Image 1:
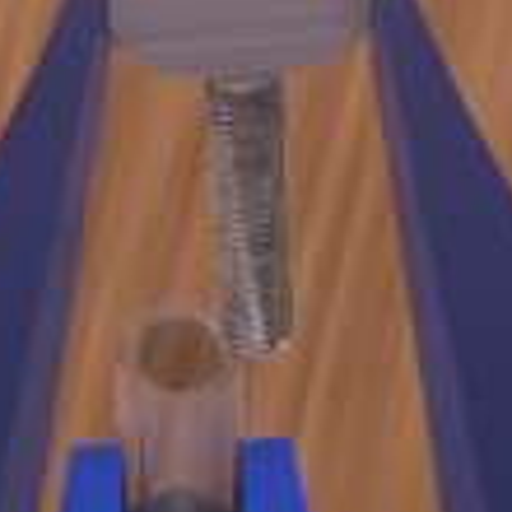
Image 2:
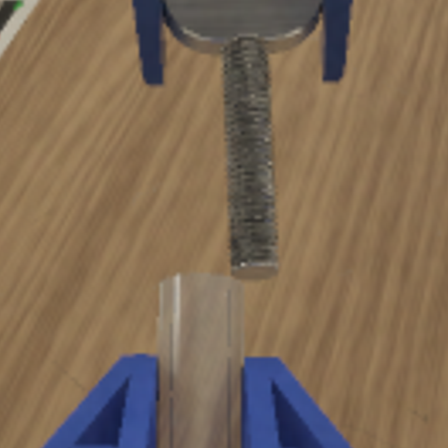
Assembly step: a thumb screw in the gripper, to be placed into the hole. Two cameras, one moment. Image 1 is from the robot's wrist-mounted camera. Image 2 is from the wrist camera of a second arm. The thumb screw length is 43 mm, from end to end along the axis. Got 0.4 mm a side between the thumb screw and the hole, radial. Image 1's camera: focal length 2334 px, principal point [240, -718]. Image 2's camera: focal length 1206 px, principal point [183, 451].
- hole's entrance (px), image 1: [180, 350]
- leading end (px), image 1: [258, 326]
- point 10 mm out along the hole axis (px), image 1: [180, 264]
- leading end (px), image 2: [255, 273]
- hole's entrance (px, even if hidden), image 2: [201, 286]
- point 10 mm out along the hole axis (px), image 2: [203, 206]
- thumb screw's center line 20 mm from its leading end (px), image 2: [248, 116]
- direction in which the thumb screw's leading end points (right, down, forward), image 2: [0.03, 0.98, -0.18]
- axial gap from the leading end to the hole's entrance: 1.9 mm
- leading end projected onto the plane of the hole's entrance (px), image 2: [254, 288]
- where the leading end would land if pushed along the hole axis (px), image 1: [257, 342]
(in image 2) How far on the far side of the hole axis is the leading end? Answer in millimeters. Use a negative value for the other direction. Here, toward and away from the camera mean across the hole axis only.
0.7
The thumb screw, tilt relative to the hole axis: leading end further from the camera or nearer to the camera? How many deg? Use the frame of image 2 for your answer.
0°
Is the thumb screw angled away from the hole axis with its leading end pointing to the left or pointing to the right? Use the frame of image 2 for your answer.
right
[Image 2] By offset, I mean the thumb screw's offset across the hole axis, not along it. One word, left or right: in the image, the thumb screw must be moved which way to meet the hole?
left
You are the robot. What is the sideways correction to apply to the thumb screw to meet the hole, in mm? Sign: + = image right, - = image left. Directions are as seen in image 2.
-6.2 mm
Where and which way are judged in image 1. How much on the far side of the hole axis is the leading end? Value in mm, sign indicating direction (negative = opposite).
0.9
